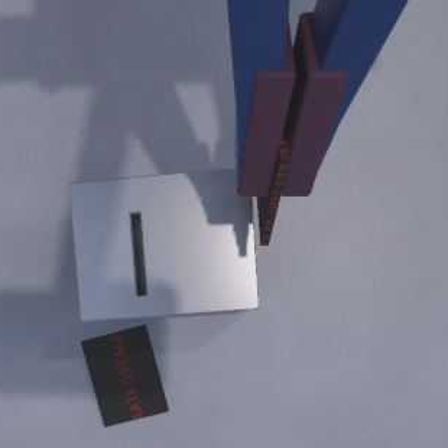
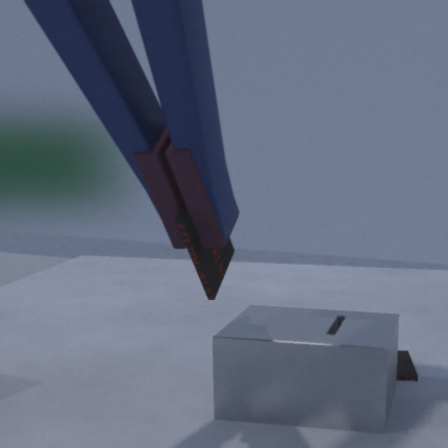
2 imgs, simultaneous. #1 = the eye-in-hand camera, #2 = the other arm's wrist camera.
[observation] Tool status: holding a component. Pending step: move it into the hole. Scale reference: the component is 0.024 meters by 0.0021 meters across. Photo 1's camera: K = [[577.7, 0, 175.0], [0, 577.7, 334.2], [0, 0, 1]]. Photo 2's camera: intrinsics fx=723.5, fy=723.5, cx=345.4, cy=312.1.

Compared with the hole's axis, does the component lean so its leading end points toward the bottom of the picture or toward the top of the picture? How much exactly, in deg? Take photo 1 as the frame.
31° down

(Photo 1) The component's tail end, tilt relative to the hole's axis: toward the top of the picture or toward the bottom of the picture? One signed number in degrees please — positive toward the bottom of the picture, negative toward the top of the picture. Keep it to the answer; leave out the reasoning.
-31

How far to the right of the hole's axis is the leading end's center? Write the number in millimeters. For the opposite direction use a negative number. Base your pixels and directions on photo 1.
36.0

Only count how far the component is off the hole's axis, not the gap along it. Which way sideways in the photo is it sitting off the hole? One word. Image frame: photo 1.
right

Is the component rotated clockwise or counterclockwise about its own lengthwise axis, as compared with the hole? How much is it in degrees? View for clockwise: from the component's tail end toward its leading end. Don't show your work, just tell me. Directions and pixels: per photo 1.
3° clockwise

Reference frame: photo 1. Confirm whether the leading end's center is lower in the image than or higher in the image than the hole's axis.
higher

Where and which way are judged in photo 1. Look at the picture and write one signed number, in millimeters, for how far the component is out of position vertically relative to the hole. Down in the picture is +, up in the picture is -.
-10.9 mm
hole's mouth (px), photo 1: (138, 254)
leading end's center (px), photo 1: (261, 209)
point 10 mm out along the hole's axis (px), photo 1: (132, 252)
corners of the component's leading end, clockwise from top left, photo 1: (254, 174), (262, 174), (268, 246), (260, 246)
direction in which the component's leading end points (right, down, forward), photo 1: [0.00, 0.44, 0.90]
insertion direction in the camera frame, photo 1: [0.09, -0.08, 0.99]
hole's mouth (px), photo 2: (336, 324)
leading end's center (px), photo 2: (222, 275)
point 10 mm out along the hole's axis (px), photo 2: (336, 295)
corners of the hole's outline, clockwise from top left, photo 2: (337, 314), (345, 315), (334, 334), (325, 333)
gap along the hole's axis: 16.4 mm
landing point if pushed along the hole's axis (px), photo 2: (223, 323)
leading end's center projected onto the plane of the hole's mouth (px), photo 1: (258, 216)

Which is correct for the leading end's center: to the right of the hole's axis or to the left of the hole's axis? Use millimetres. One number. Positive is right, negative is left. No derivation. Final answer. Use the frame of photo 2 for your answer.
-37.6

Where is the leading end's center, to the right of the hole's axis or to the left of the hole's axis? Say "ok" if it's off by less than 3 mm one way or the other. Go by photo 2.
left
